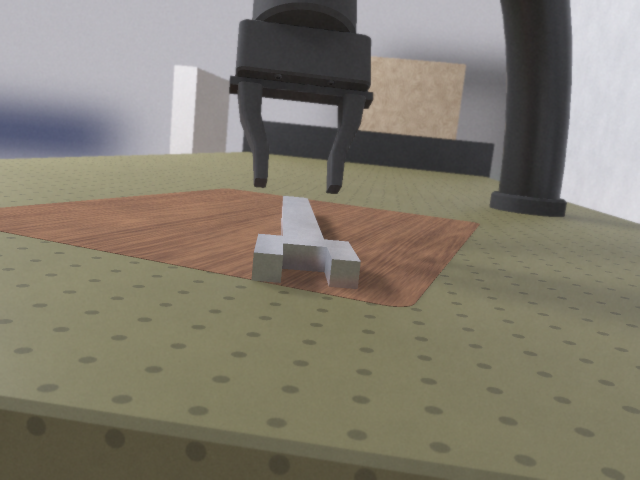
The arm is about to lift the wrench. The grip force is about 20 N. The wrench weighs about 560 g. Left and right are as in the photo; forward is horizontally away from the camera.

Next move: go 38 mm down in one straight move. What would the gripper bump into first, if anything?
The table
